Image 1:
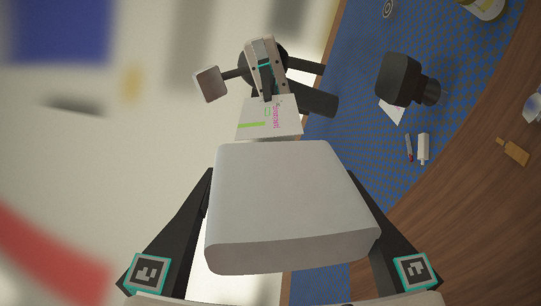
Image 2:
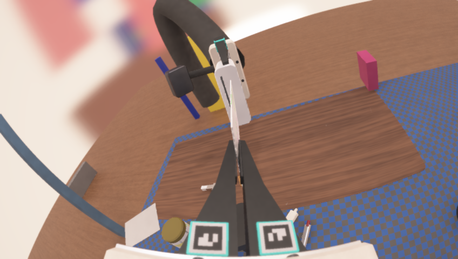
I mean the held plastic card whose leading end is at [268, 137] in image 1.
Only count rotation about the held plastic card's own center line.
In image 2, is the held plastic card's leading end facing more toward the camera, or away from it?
away

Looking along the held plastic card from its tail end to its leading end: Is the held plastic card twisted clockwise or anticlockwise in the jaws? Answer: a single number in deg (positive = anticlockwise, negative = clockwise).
11

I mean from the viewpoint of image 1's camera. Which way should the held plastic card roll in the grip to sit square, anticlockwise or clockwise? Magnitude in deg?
11° anticlockwise
